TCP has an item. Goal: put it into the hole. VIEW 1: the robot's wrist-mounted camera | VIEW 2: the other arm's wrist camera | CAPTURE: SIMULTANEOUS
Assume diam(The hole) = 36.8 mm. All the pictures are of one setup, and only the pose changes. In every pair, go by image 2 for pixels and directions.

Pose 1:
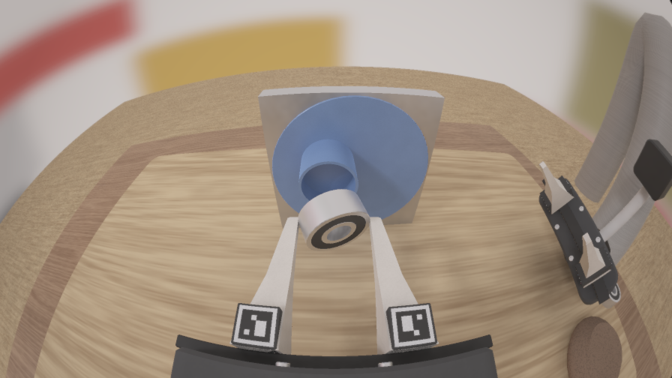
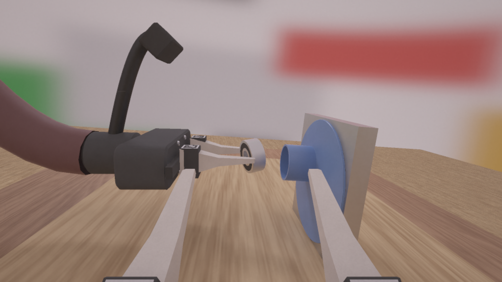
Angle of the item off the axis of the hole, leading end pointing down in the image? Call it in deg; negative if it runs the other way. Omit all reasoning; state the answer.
-15
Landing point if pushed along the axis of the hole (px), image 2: (285, 156)
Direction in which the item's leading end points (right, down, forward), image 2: [0.90, -0.17, 0.40]

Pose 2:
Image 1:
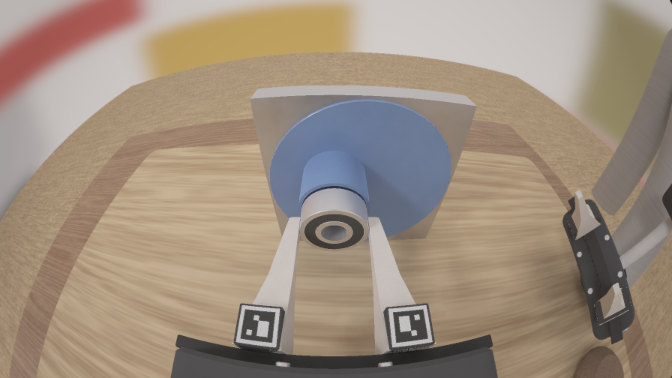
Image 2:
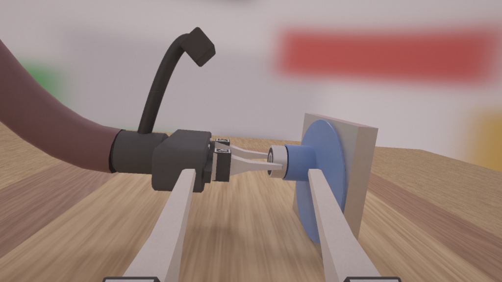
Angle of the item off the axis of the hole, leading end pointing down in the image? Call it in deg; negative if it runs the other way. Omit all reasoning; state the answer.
0
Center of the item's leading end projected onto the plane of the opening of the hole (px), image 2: (284, 162)
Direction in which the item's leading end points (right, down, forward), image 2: [0.99, 0.07, 0.13]

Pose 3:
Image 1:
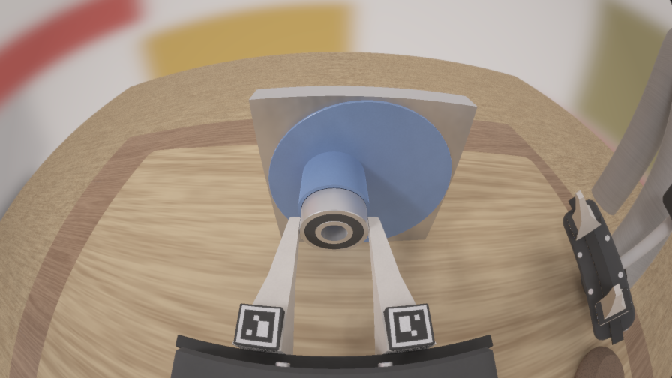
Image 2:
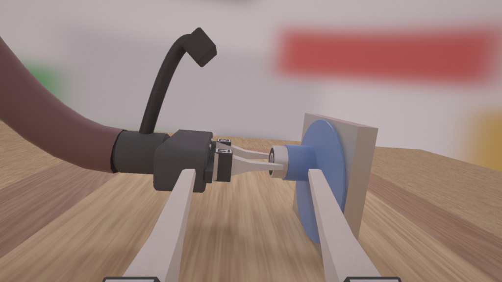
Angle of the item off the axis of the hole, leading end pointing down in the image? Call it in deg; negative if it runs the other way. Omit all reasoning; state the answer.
0
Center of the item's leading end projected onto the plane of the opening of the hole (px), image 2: (284, 162)
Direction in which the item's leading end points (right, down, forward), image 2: [0.99, 0.07, 0.12]

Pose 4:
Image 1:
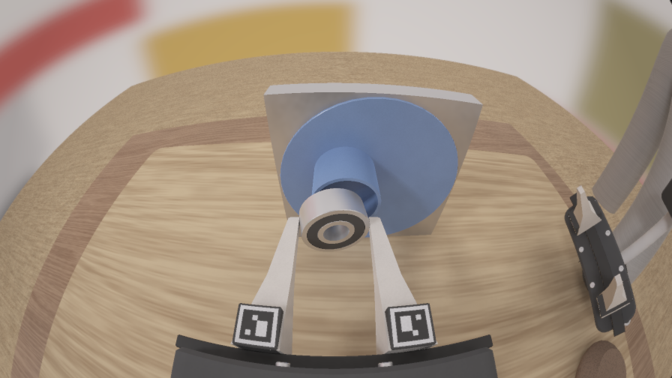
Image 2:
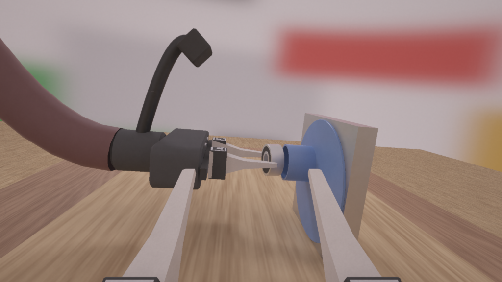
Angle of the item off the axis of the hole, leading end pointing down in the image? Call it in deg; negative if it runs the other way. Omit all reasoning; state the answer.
-3
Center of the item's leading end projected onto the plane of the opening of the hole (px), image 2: (282, 160)
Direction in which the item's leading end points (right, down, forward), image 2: [0.96, 0.03, 0.29]
